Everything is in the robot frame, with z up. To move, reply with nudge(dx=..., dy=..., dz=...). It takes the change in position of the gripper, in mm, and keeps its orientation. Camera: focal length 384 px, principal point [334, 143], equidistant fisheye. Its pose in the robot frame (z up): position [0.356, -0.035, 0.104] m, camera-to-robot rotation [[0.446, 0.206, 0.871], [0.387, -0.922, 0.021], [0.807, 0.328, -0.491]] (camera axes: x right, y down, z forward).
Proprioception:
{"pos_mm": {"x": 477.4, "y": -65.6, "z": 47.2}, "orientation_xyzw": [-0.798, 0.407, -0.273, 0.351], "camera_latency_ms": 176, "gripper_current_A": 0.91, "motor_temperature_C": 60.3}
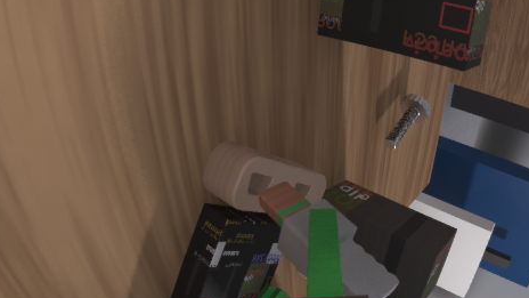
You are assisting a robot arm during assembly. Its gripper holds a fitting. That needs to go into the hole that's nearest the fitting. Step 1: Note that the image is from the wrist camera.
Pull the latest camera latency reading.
176 ms
